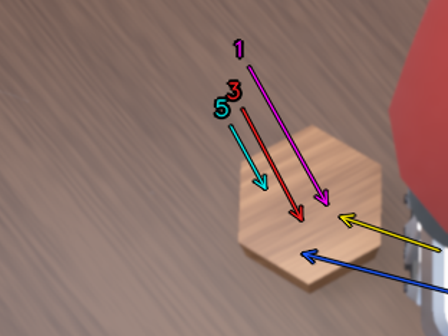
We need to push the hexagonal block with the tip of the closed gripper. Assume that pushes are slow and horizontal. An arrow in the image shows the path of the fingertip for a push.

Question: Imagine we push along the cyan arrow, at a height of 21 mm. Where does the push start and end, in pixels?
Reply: From (230, 126) to (265, 188)

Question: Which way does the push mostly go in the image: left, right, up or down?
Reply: down

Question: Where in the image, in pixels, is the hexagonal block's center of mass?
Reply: (310, 212)

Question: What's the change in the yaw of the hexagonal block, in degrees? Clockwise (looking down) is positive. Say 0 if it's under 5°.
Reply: -21
